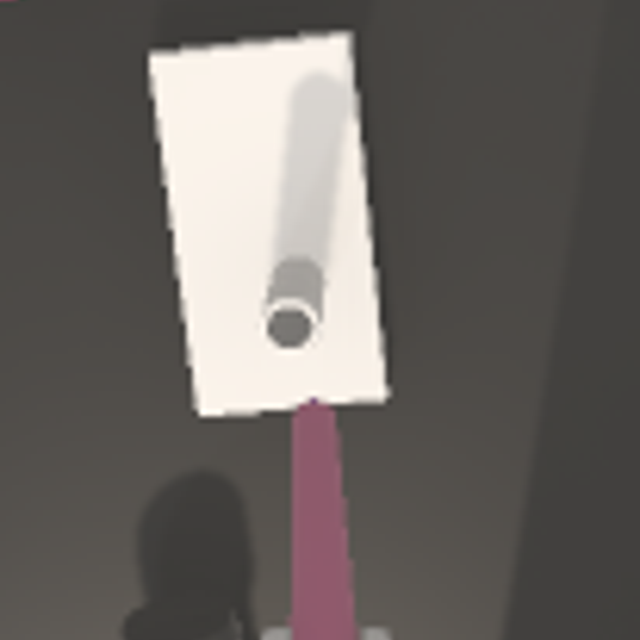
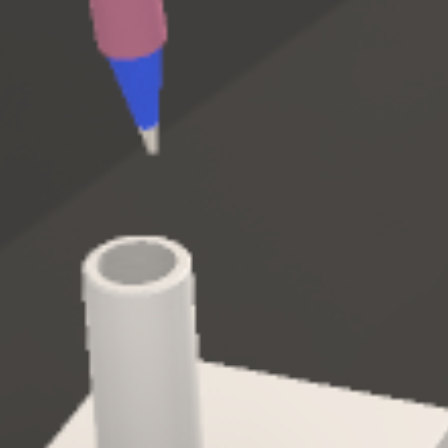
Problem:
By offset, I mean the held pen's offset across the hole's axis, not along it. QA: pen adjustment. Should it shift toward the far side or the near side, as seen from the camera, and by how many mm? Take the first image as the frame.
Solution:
Near side, 11.3 mm
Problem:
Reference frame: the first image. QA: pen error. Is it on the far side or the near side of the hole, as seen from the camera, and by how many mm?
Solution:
Far side, 11.3 mm
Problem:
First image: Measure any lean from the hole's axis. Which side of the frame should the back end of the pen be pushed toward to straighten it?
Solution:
Left
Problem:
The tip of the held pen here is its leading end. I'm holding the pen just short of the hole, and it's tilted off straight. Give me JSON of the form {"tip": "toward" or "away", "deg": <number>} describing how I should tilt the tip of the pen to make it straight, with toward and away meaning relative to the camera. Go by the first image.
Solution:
{"tip": "toward", "deg": 5}
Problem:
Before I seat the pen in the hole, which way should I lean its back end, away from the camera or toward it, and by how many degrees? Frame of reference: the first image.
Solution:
Away from the camera, by 5 degrees.
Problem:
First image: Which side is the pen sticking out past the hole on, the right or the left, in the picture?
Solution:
right
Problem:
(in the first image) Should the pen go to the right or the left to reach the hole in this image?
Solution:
The left
